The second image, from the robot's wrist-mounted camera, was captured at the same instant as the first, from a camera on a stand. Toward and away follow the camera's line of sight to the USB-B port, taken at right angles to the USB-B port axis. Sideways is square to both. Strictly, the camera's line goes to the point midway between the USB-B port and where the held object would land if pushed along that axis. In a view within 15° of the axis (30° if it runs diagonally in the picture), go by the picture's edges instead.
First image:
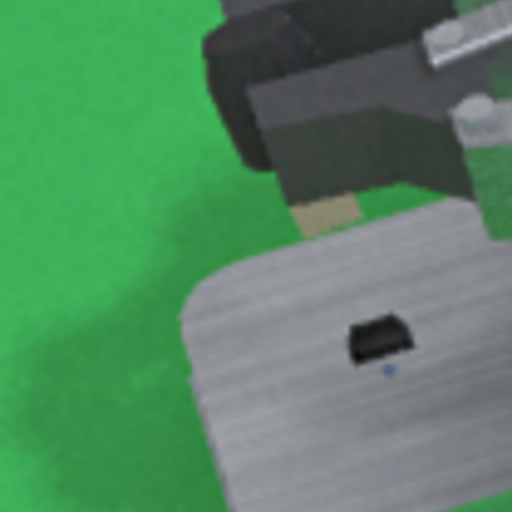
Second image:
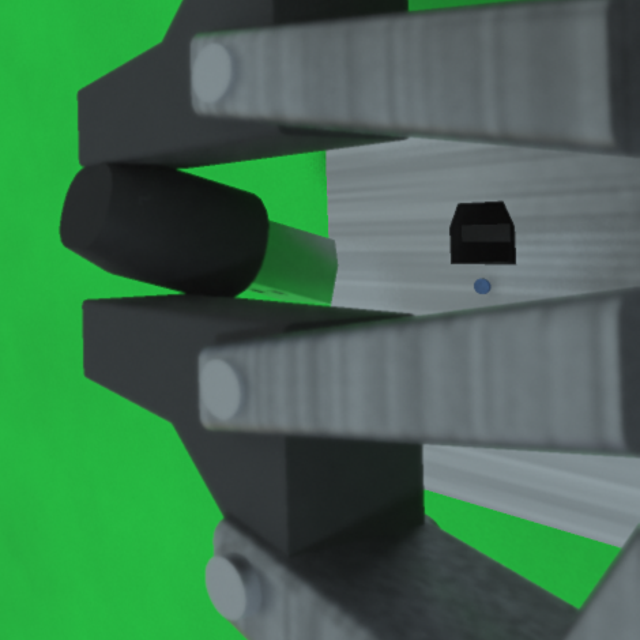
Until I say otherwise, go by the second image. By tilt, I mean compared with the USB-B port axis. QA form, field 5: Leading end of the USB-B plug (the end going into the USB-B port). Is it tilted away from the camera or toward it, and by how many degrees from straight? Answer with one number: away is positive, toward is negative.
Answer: -6°

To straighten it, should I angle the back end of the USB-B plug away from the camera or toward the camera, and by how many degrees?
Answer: Toward the camera, 6 degrees

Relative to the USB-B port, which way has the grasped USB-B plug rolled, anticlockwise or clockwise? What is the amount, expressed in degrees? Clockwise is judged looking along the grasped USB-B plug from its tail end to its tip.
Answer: 0 degrees

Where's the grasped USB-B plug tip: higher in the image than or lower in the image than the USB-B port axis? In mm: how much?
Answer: Lower, 3.9 mm

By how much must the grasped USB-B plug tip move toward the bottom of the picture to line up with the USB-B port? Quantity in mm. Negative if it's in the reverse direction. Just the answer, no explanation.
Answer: -3.9

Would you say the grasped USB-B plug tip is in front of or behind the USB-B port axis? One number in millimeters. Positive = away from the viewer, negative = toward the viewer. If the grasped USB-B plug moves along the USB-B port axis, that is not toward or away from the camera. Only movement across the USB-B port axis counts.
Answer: +1.2

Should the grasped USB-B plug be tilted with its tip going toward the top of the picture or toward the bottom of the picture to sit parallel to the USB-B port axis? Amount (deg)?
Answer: Up, 15 degrees
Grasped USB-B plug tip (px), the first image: x=331, y=217
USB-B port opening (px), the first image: x=378, y=338
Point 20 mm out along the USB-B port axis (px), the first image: x=346, y=237
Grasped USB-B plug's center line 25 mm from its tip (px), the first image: x=258, y=61
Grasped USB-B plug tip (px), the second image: x=313, y=271
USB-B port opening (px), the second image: x=481, y=233
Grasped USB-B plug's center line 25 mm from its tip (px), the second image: x=124, y=217
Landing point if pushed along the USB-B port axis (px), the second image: x=474, y=263
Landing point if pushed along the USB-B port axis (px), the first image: x=377, y=359

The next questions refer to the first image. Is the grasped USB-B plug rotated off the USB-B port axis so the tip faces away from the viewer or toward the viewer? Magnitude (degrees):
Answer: Toward, 15 degrees

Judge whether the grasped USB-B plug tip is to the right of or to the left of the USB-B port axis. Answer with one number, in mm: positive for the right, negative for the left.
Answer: -1.0
